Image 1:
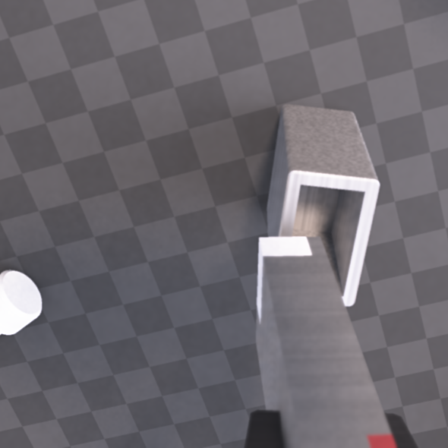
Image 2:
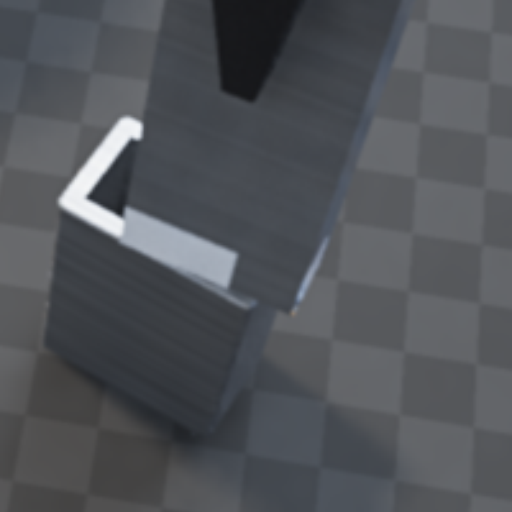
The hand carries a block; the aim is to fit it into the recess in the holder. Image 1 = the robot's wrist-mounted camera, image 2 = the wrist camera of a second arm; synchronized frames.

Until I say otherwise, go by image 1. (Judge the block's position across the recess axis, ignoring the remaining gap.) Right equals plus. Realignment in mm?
9.3 mm

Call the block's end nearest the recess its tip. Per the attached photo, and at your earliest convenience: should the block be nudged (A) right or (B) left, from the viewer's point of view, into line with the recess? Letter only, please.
A

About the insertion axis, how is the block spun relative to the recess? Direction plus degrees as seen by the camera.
CCW 5°

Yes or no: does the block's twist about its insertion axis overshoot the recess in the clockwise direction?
No

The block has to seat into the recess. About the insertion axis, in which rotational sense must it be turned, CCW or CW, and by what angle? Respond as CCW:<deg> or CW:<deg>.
CW:5

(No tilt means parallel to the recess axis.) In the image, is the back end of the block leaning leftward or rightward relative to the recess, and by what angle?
Rightward, 5°

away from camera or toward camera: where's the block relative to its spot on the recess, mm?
away from camera, 7.2 mm

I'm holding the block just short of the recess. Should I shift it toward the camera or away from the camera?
I should shift it toward the camera.
